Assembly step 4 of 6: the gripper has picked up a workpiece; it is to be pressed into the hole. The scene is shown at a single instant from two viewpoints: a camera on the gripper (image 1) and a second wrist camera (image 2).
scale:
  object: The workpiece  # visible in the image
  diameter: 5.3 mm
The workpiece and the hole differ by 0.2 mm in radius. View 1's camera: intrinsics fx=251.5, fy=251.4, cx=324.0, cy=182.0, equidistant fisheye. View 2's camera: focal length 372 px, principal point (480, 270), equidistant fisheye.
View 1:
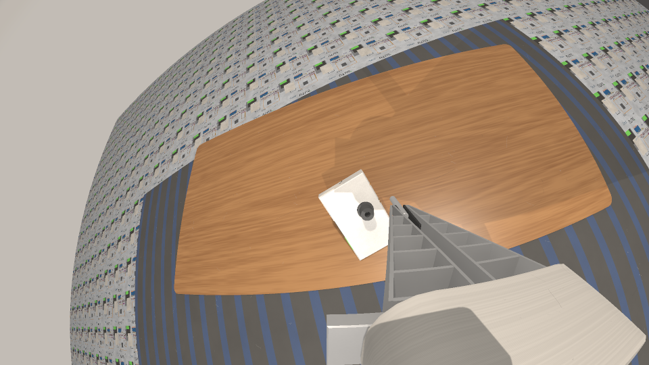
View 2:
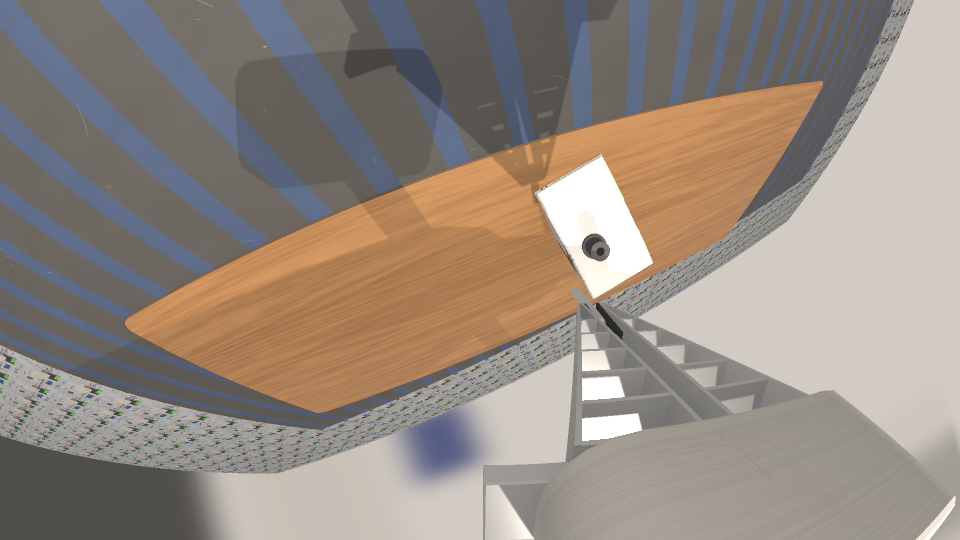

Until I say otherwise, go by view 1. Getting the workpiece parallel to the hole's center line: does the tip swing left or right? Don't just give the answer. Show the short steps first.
Tip at (392, 198)
30 mm back along its center line: (400, 209)
If it were straight, that would be at (402, 209)
The difference has a component of 1.7 px left
At about 1.22 px/mm, that's 1.7 / 1.22 = 1.4 mm
Its tail end leans asin(1.4 / 30) = 3° that way, so its tip points right
=> left
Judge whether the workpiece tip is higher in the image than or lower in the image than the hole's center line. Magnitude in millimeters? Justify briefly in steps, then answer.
Tip at (392, 198), hole at (367, 214)
Gap along the axis ≈ 15.7 mm
Pushed straight in, it lands at (388, 194)
Its miss has a component of 20.4 px up in the image
Scale that way ≈ 1.0 px/mm
Offset = 20.4 / 1.0 = 20.4 mm
=> 20.4 mm higher
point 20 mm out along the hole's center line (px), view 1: (371, 222)
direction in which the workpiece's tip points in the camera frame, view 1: [0.05, -0.22, 0.97]
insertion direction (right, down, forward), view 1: [0.00, -0.22, 0.98]
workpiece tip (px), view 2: (575, 291)
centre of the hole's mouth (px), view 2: (600, 251)
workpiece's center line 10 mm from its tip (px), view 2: (580, 297)
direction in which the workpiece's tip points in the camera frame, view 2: [-0.05, -0.30, 0.95]
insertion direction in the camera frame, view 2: [0.00, -0.30, 0.95]
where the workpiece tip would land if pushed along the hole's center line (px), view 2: (569, 282)
